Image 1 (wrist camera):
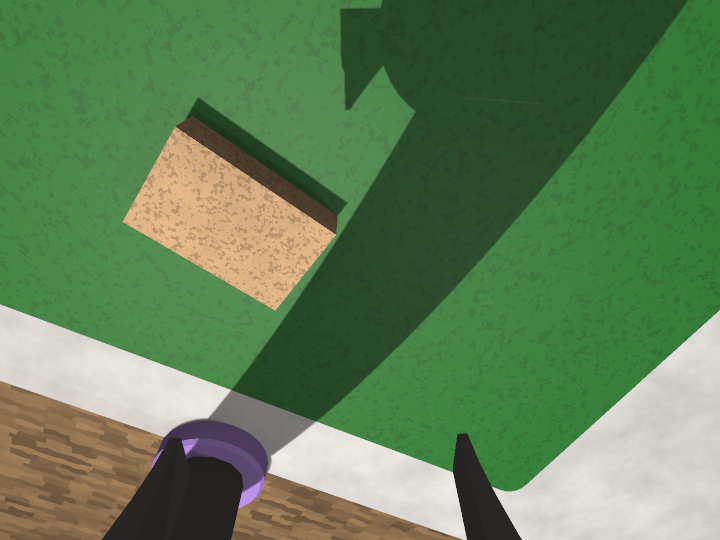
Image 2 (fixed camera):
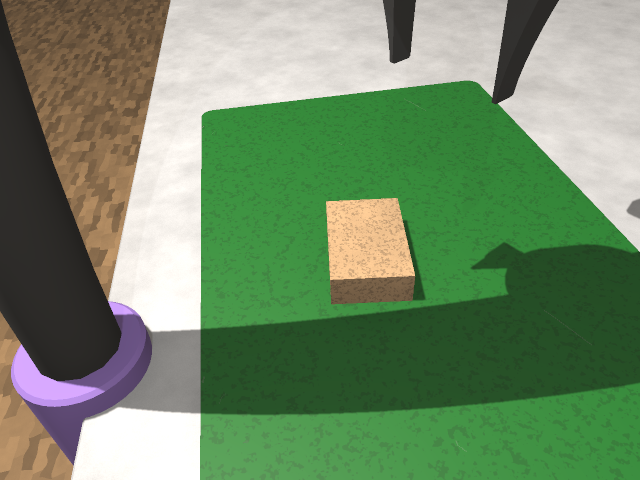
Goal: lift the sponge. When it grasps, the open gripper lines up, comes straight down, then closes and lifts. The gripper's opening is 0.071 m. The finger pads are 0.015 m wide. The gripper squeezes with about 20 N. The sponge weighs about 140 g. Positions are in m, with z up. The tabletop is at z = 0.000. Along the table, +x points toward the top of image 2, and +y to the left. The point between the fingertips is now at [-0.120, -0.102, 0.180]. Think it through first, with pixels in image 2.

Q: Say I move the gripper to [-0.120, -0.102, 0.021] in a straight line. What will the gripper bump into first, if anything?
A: Path of the gripper's tip: [447, 78] to [422, 278]
Height above the table: 0.180 m to 0.021 m
After 0.153 m, a finger hits the sponge at [384, 252].
Answer: The sponge
